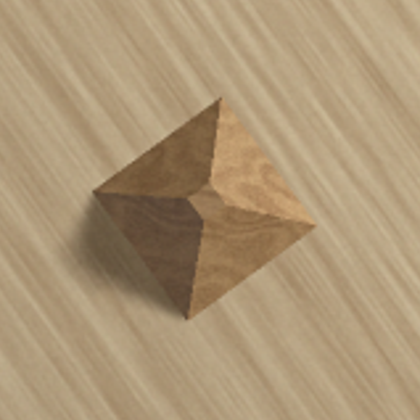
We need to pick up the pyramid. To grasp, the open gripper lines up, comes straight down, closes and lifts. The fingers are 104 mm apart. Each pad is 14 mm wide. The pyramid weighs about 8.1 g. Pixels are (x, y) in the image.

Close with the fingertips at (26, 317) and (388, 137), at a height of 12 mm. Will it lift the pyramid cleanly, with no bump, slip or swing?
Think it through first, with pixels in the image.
Way in: clear.
The fingers overlap it by 7 mm from their tips.
They meet a corner or a slope.
That's too steep for friction to hold.
Answer: No.
